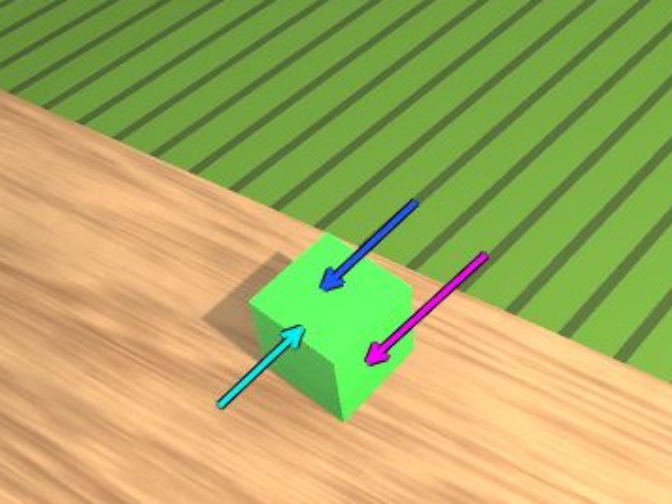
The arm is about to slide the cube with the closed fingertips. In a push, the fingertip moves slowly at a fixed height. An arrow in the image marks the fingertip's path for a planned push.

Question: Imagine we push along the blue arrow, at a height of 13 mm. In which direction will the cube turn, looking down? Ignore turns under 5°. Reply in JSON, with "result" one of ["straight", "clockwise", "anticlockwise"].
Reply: {"result": "anticlockwise"}
